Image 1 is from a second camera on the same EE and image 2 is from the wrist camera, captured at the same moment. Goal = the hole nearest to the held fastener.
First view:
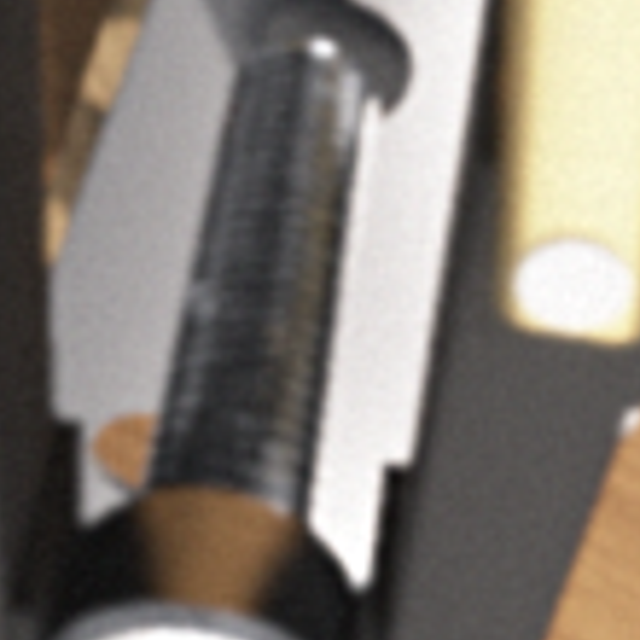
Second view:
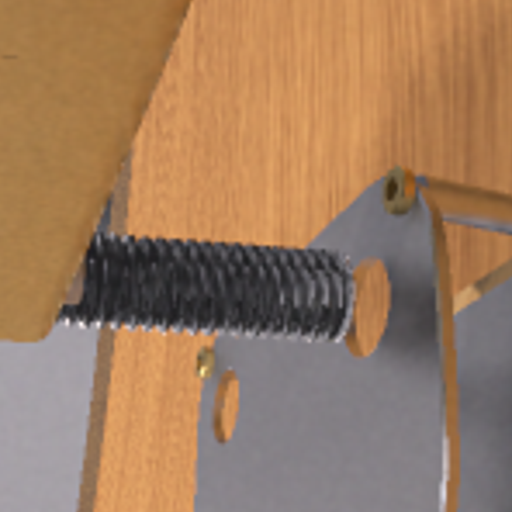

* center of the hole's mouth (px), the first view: (336, 63)
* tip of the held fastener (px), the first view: (303, 94)
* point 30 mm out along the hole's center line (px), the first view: (277, 289)
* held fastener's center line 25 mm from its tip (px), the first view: (265, 301)
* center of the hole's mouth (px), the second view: (365, 307)
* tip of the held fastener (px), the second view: (337, 297)
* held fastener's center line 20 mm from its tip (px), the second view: (188, 286)
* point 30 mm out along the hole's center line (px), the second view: (137, 272)
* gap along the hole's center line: 2.8 mm
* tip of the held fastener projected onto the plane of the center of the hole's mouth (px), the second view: (356, 300)
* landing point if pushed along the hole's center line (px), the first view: (308, 76)
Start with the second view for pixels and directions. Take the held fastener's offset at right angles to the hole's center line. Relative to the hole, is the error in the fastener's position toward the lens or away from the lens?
Away from the lens
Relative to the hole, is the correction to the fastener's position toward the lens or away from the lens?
Toward the lens
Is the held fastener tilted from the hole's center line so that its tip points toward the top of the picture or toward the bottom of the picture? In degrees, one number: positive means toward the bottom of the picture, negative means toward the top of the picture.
-4
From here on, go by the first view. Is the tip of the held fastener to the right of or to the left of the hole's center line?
left
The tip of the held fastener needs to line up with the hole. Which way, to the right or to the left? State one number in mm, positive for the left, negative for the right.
-1.9
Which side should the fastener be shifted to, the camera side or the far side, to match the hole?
The camera side, 1.9 mm.
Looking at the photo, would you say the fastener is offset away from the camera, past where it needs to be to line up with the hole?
Yes
